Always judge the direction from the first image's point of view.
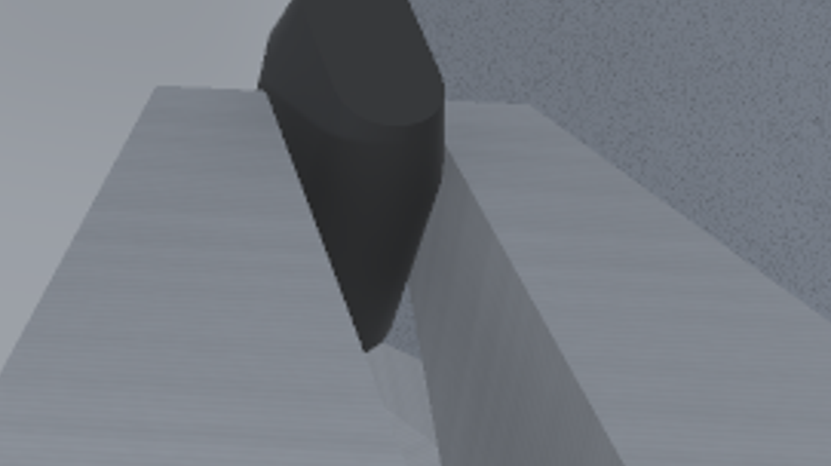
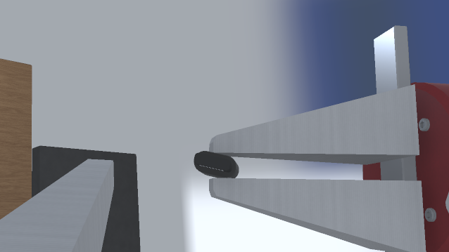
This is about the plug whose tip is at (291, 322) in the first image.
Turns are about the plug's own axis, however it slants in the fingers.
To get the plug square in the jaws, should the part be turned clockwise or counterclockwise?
Clockwise
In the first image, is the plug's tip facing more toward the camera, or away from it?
Away
